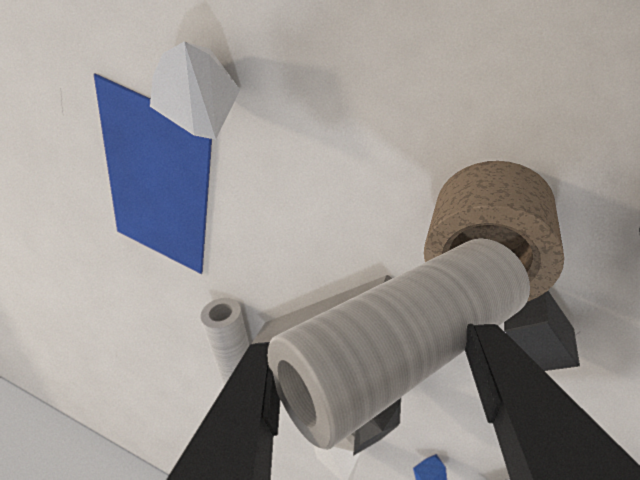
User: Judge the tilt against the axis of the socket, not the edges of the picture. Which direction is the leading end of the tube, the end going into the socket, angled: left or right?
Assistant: right
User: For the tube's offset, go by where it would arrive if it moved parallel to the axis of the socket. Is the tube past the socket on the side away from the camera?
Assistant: No
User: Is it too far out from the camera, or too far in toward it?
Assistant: Too far in toward the camera, 2 mm.
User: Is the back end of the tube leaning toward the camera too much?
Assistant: Yes
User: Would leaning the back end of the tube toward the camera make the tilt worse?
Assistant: Yes
